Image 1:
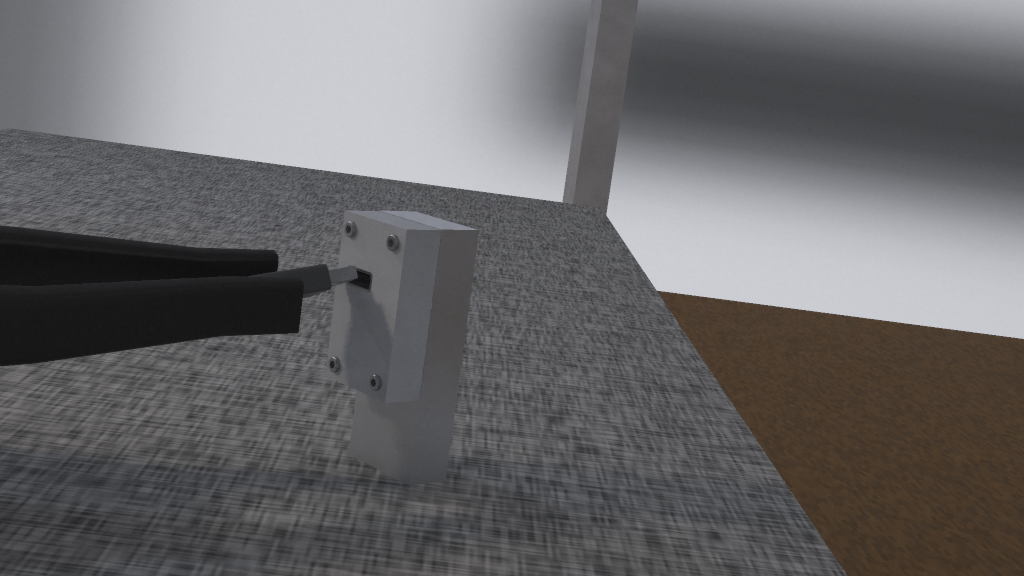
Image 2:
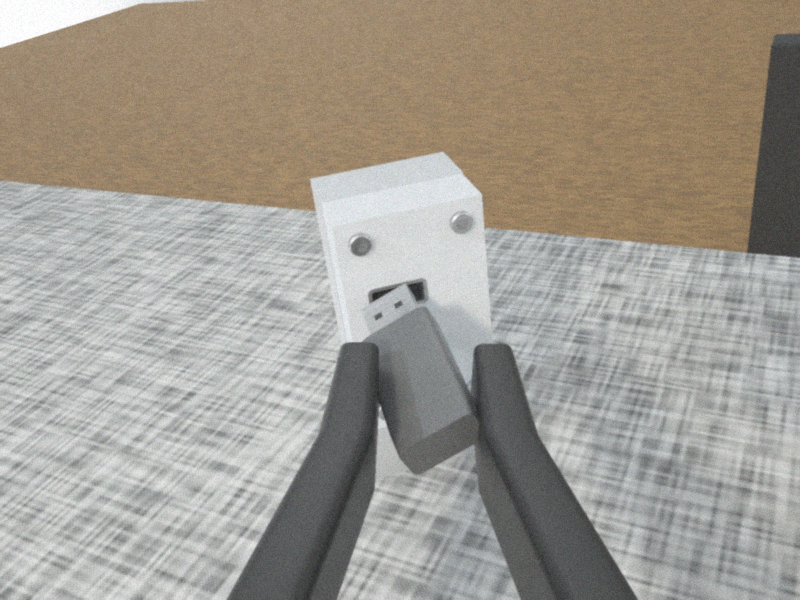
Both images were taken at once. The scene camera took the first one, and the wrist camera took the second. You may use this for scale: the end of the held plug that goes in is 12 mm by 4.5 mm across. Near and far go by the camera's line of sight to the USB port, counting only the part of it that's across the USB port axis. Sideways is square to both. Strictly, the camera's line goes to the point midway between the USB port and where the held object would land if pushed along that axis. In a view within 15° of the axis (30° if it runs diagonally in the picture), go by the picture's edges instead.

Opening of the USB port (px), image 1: [359, 278]
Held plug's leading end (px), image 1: [348, 275]
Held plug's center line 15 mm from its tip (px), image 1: [310, 281]
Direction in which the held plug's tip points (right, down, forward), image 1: [0.76, -0.15, 0.63]
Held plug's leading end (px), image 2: [387, 301]
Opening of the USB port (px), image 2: [398, 296]
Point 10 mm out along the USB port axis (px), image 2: [409, 316]
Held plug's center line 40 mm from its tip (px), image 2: [434, 424]
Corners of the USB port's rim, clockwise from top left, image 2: [371, 292], [423, 281], [425, 299], [374, 311]
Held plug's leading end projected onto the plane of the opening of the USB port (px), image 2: [384, 297]
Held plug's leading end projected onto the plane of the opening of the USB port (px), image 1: [353, 275]
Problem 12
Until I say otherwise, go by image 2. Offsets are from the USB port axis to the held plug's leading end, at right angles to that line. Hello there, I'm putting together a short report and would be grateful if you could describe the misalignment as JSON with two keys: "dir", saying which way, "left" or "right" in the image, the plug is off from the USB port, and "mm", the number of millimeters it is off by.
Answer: {"dir": "left", "mm": 3.0}
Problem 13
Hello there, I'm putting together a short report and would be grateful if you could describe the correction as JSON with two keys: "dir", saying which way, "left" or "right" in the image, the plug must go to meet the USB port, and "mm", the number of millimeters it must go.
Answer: {"dir": "right", "mm": 3.0}
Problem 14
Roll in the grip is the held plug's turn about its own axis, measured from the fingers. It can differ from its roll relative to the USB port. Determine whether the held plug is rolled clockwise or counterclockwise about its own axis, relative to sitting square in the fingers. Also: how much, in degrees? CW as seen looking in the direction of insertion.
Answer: Counterclockwise, 28°
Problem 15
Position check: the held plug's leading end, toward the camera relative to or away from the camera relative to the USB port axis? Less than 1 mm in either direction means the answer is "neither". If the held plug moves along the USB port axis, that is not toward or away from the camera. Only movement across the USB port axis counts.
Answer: Toward
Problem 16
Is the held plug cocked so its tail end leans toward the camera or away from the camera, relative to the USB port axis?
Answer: Away
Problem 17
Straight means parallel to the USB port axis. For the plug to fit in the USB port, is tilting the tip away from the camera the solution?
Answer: Yes
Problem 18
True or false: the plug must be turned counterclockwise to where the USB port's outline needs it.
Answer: False
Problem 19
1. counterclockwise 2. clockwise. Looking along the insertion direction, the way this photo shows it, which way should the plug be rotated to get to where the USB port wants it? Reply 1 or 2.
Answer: 2
